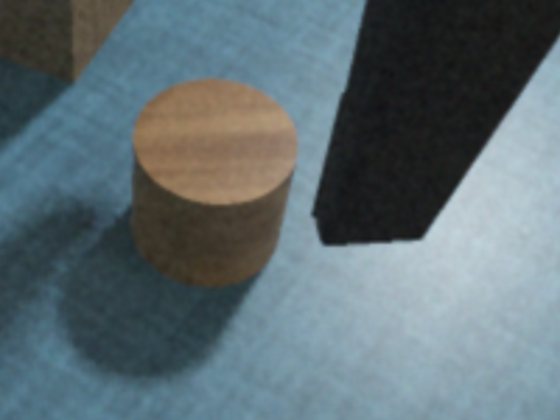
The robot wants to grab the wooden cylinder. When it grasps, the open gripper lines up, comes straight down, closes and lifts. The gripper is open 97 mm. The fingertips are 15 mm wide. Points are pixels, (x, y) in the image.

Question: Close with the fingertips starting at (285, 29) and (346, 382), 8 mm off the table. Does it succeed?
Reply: No
